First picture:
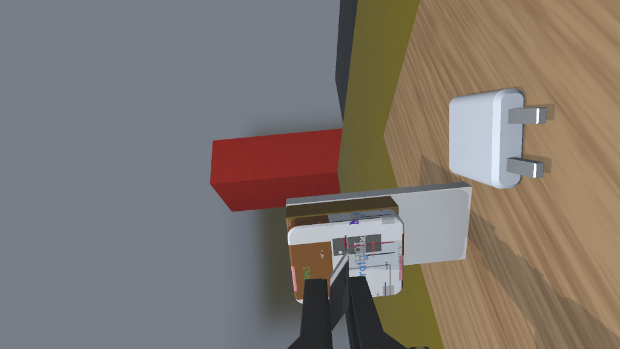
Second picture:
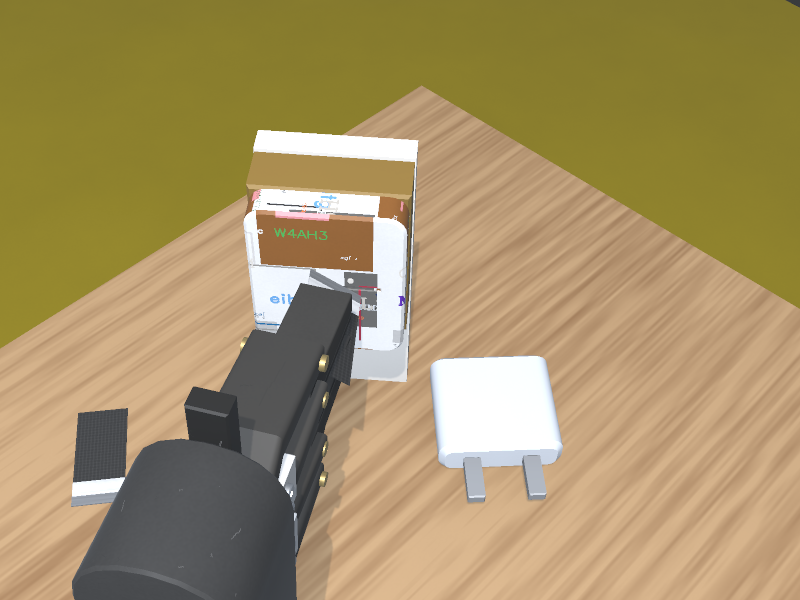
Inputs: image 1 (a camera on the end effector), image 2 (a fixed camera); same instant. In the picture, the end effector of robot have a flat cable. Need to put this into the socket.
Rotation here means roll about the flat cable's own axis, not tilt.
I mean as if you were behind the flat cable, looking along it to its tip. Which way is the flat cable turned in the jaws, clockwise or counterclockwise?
clockwise
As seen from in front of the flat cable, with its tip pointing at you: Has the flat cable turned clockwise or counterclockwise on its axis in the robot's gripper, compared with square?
counterclockwise
